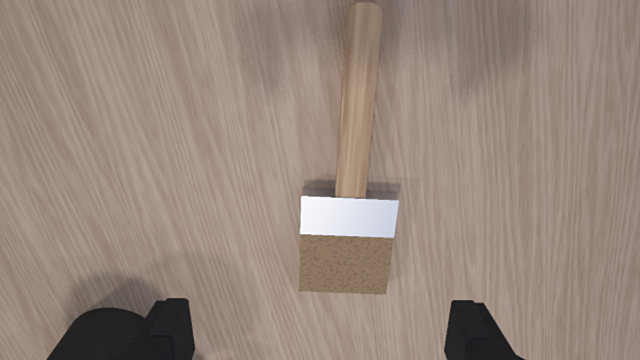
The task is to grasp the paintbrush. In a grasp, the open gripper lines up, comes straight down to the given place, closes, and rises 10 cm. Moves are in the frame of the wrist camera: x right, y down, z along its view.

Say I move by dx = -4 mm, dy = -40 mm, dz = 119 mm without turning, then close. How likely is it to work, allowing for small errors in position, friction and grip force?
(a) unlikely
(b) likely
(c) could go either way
a

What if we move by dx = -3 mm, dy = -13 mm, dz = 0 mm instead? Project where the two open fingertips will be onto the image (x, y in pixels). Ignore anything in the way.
(184, 289) and (439, 290)

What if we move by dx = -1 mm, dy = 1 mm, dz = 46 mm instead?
(219, 294) and (417, 295)

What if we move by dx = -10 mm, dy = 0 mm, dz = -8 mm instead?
(156, 332) and (424, 333)
